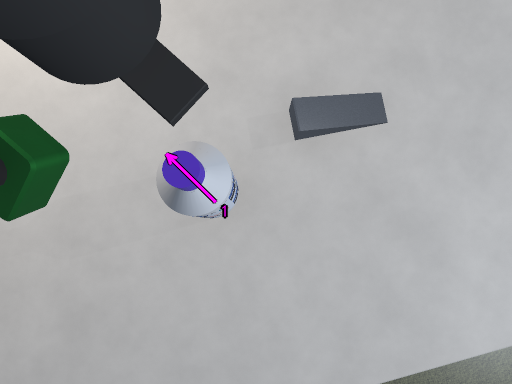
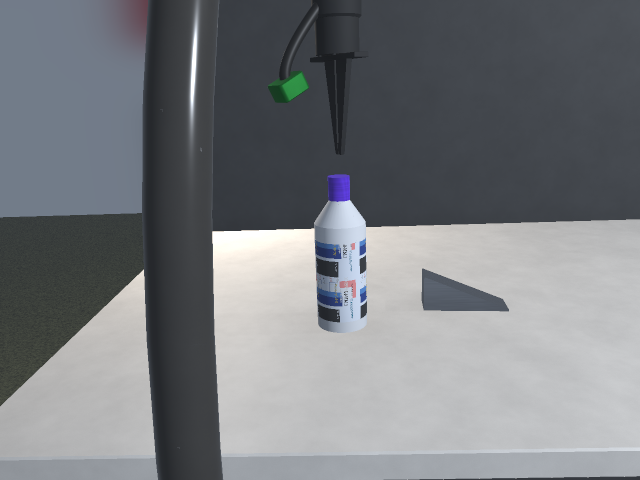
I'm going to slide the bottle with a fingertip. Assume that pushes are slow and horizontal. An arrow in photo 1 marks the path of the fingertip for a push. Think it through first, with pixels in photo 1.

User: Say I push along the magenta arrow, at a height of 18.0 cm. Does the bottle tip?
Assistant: Center of mass: (202, 184)
Path: (214, 201) to (167, 154)
The push is 18.0 cm up, and the edge of the base is 3.3 cm past the center of mass.
Tipping takes table friction over about 0.2, and most tables have more.
Answer: Yes
